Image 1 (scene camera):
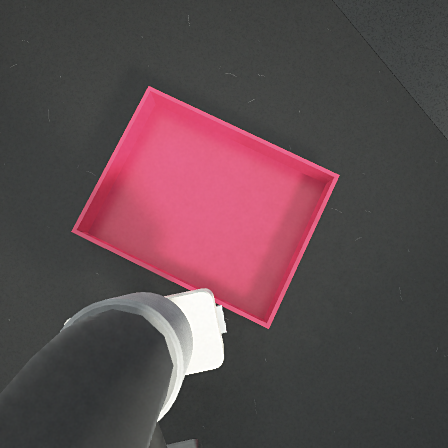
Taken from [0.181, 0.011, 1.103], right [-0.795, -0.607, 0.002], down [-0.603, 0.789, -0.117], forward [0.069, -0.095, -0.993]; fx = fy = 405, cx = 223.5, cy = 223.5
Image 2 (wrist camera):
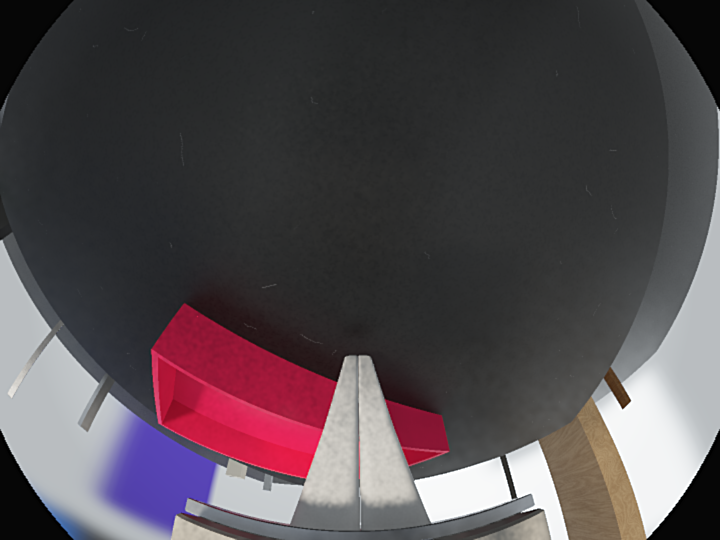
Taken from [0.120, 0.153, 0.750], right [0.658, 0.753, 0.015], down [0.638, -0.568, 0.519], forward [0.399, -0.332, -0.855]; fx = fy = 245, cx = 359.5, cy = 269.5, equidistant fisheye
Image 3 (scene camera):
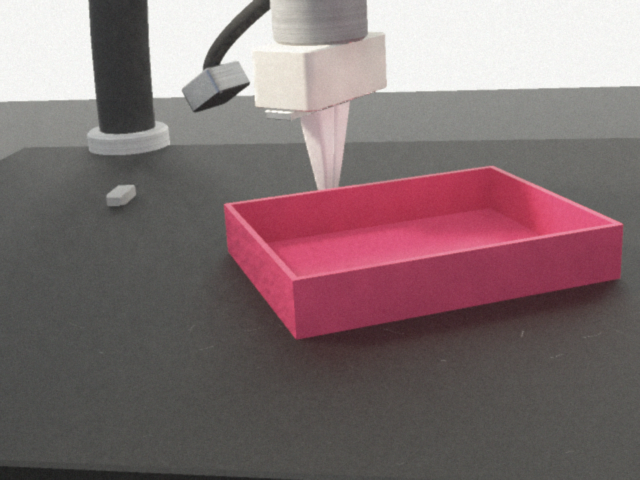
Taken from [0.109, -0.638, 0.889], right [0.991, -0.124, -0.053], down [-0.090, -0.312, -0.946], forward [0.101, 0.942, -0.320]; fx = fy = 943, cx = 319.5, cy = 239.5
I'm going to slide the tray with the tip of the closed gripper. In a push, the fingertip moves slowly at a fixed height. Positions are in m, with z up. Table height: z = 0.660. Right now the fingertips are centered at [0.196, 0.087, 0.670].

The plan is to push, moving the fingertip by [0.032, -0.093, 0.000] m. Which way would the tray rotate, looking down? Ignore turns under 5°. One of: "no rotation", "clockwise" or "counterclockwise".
no rotation

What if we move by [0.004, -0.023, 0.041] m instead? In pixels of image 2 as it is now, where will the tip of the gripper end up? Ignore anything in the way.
[327, 444]

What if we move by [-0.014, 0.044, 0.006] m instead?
[417, 305]
